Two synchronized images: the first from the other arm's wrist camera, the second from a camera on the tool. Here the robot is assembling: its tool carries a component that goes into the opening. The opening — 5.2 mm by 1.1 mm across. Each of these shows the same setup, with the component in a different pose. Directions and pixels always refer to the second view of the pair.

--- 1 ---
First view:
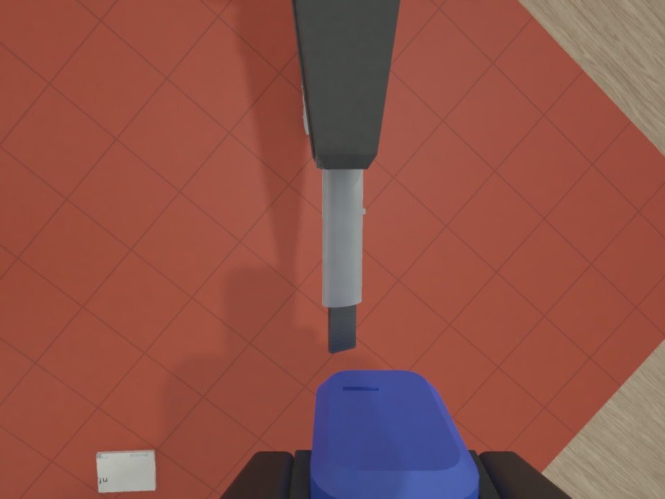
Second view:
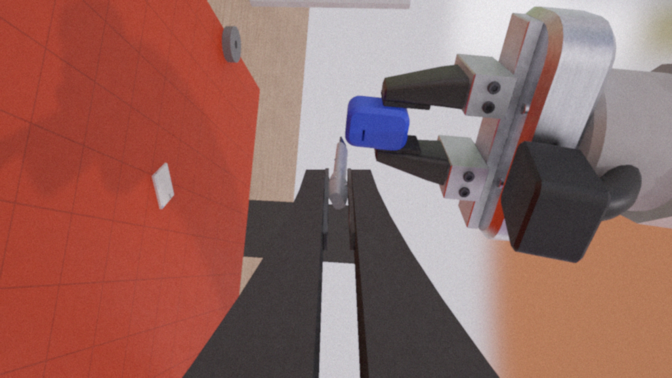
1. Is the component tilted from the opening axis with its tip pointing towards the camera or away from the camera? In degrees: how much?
0°
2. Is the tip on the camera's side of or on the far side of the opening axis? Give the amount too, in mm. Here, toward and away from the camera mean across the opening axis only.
Far side, 2.0 mm
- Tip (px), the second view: (343, 141)

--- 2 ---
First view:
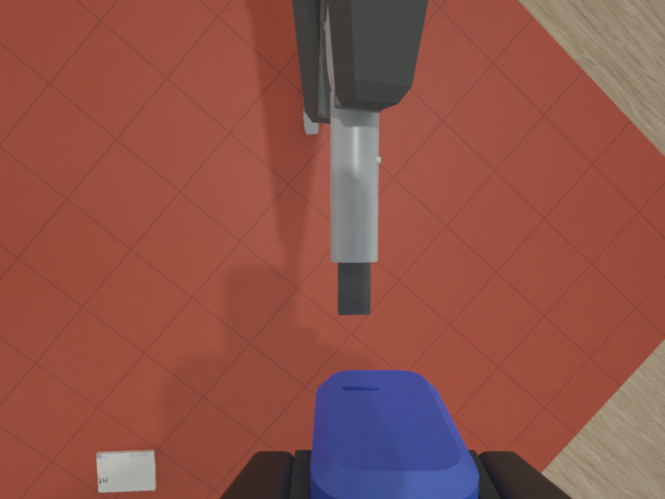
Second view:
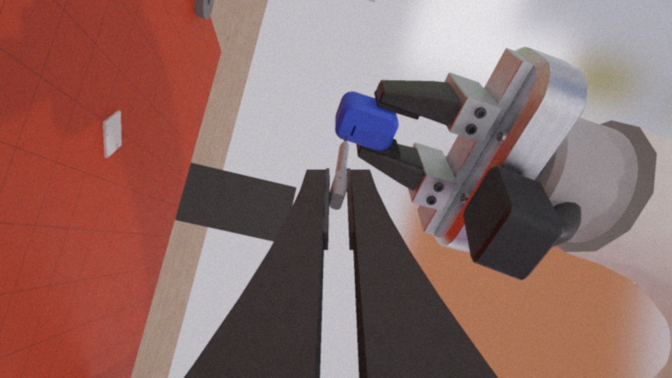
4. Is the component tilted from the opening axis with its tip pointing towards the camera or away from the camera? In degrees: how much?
Away, 1°
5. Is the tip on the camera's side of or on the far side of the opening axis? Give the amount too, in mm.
Camera's side, 0.6 mm
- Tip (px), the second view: (344, 140)

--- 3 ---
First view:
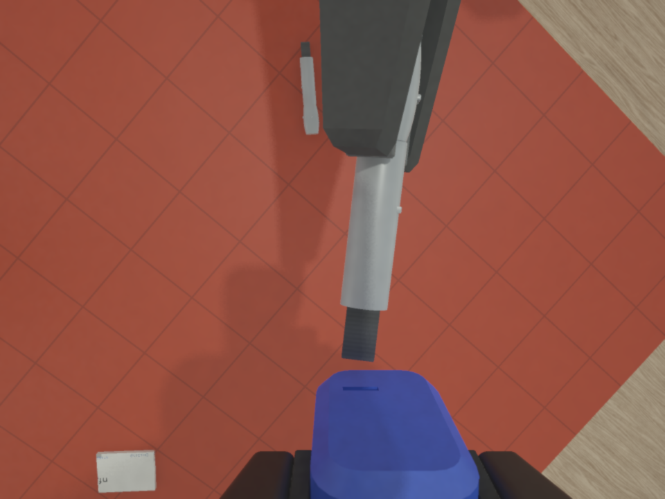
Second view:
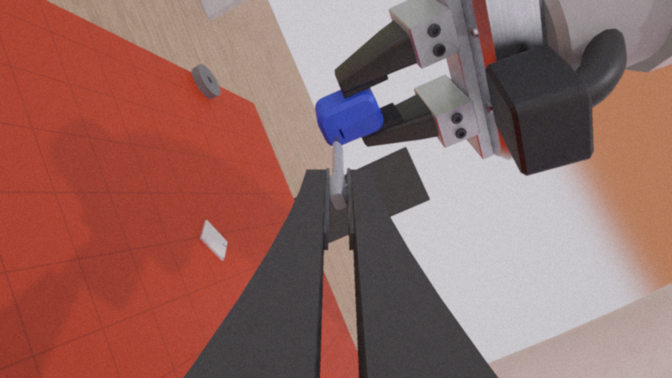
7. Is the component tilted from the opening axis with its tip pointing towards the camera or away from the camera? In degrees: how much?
Away, 5°
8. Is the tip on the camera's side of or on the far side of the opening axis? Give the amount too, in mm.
Far side, 0.7 mm
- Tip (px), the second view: (337, 140)

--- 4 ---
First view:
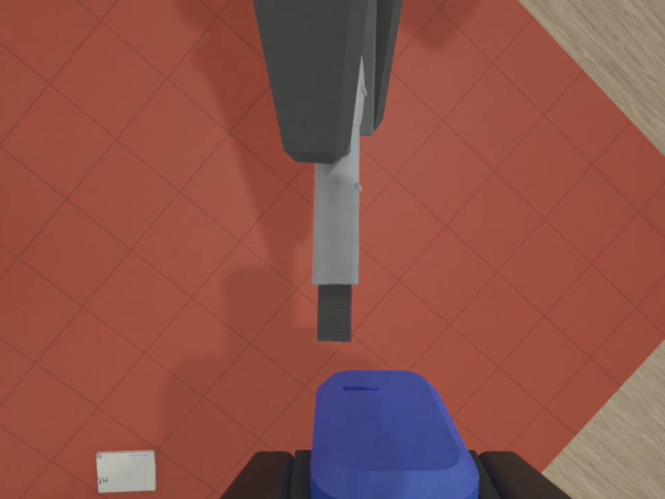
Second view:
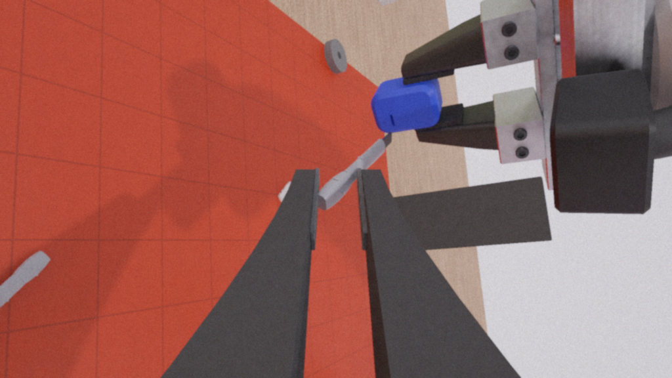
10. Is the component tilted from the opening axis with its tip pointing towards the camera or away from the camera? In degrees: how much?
Towards, 10°
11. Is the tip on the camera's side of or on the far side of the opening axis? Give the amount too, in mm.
Far side, 3.3 mm
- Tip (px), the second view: (391, 136)
